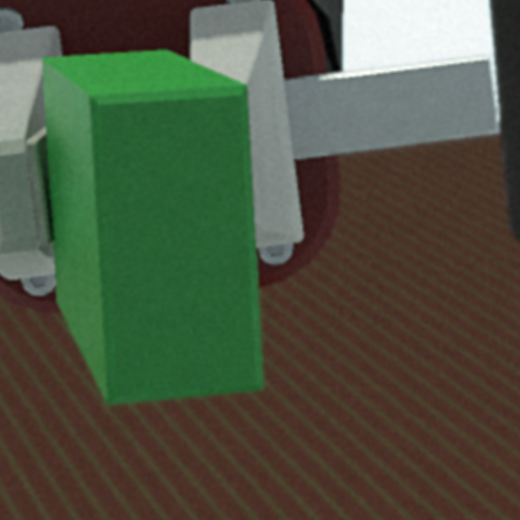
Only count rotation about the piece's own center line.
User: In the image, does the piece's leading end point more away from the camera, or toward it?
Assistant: toward
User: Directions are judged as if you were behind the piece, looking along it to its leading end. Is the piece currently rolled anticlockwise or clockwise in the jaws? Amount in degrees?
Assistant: 4 deg anticlockwise
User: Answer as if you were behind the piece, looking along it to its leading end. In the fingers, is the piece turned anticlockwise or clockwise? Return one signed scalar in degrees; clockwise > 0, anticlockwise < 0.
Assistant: -4
